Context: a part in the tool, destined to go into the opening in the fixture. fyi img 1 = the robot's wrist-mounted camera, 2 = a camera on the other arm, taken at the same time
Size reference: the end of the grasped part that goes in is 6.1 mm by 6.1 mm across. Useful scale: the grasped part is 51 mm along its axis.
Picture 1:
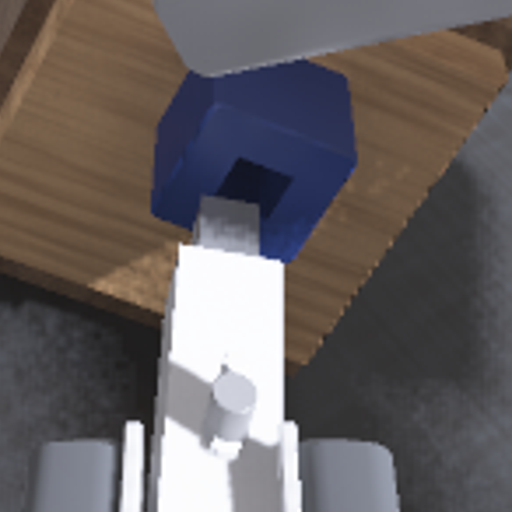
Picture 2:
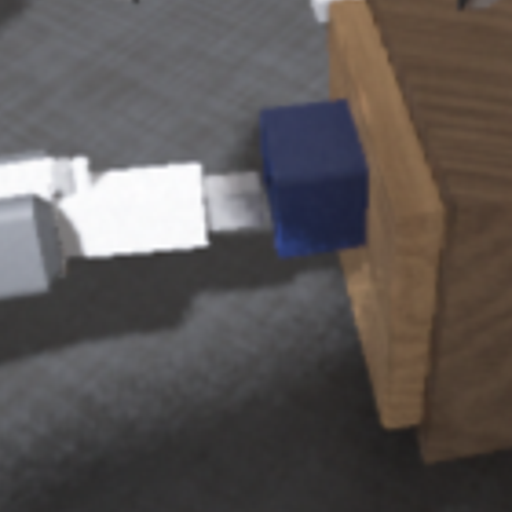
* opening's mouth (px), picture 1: (252, 188)
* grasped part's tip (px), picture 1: (225, 220)
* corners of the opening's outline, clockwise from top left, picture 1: (238, 156), (294, 178), (266, 220), (211, 199)
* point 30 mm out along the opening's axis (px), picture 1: (256, 436)
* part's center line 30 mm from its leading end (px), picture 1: (214, 469)
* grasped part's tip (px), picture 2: (260, 198)
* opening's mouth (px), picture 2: (269, 183)
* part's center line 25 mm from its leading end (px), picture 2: (99, 213)
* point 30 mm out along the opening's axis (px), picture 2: (72, 208)
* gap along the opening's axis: 1.4 mm
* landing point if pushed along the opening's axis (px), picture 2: (269, 197)
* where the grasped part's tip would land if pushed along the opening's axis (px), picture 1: (225, 211)
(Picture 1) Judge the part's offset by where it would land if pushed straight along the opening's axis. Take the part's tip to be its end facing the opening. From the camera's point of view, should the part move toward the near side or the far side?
Toward the near side.
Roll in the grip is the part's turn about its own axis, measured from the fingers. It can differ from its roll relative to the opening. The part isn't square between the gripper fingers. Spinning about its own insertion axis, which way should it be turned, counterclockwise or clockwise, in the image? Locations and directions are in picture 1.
counterclockwise
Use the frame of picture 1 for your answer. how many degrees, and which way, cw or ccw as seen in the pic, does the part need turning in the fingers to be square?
11° ccw
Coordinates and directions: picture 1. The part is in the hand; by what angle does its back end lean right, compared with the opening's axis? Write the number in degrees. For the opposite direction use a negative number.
-1
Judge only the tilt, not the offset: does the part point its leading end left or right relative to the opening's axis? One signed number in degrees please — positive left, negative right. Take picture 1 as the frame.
-1
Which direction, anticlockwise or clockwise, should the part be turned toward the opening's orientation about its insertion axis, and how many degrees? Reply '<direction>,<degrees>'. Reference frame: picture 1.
clockwise,15
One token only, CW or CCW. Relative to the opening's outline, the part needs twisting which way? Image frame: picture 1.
CW
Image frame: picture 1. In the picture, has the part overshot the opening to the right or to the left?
It has overshot to the left.
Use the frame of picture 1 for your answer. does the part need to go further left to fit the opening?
no
